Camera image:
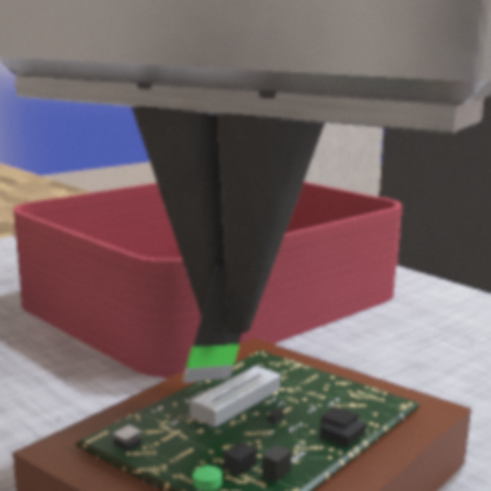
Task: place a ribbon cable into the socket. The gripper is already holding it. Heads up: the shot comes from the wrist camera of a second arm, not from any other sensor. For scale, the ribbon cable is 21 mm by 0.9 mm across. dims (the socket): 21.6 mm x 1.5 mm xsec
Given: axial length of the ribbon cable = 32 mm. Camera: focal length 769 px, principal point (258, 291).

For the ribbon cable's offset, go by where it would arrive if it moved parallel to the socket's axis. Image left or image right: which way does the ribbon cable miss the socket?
Image left
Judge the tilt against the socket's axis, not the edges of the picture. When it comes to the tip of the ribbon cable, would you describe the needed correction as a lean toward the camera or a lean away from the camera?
Away
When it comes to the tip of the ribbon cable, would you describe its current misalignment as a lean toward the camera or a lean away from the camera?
Toward
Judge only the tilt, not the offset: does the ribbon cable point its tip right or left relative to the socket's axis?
left
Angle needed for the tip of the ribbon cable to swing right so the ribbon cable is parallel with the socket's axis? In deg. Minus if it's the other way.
16
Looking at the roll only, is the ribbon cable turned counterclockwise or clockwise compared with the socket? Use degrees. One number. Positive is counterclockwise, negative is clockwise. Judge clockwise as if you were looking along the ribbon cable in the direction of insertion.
2
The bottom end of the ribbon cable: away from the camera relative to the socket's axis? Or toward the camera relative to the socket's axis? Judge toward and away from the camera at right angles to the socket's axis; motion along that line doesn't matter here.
toward
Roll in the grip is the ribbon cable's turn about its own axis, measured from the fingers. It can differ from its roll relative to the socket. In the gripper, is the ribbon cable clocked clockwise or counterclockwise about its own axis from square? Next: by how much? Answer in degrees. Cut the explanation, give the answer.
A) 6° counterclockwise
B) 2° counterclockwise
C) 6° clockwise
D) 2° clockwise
C
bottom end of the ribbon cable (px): (206, 379)
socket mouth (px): (236, 386)
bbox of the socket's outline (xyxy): [209, 373, 262, 400]
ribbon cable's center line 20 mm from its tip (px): (226, 311)
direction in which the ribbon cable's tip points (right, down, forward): [-0.28, 0.95, 0.15]
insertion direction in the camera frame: [-0.02, 0.94, 0.33]
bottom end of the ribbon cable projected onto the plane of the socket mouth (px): (206, 390)
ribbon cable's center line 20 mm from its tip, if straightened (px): (206, 312)
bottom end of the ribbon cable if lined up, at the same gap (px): (236, 376)
